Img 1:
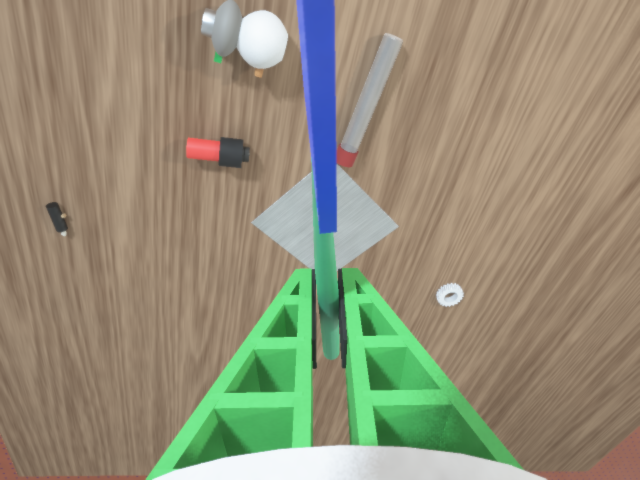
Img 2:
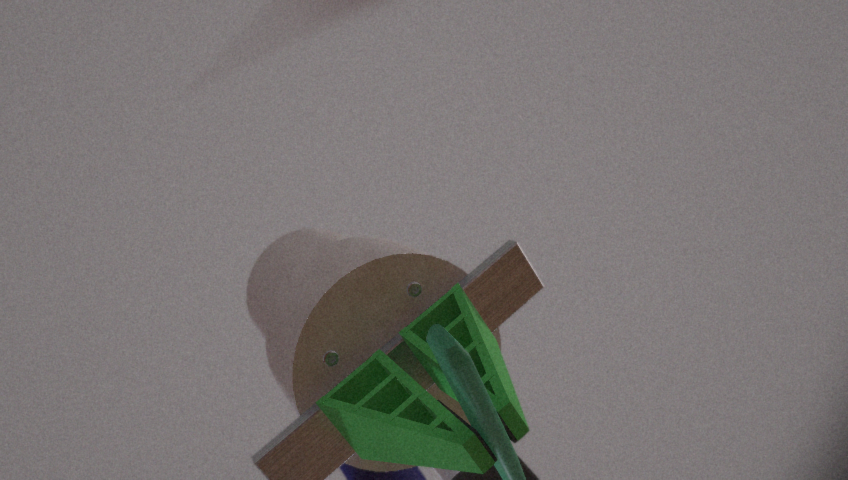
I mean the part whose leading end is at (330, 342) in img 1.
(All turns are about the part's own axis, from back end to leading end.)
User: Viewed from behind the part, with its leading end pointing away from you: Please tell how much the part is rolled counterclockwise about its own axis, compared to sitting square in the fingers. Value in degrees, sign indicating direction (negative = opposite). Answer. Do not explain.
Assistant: +4

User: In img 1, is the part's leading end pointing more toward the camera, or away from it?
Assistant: Away

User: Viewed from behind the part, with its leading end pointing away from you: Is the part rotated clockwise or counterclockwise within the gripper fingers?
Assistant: Counterclockwise

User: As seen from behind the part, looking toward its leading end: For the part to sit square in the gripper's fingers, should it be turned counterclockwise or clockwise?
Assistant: Clockwise

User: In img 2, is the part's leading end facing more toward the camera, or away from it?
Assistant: Toward

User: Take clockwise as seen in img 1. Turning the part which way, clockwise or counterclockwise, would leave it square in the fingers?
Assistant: Clockwise
